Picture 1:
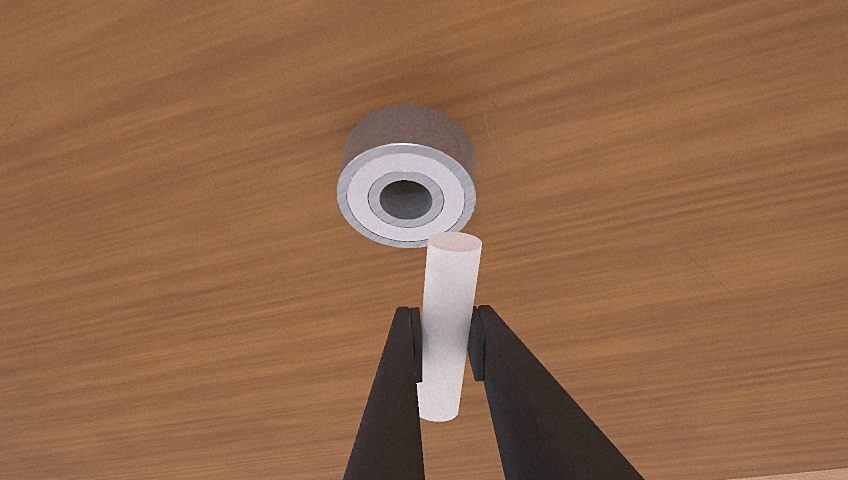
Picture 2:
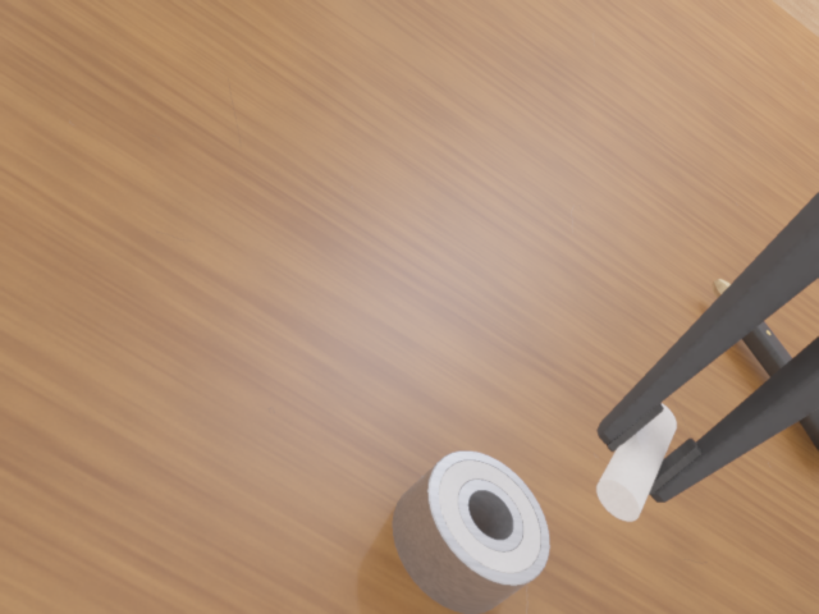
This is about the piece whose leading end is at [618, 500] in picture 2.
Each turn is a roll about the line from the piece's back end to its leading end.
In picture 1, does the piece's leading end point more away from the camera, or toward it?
Away
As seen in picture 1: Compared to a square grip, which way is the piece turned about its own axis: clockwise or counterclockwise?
Clockwise
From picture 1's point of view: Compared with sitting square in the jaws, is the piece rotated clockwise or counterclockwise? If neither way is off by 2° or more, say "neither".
Clockwise
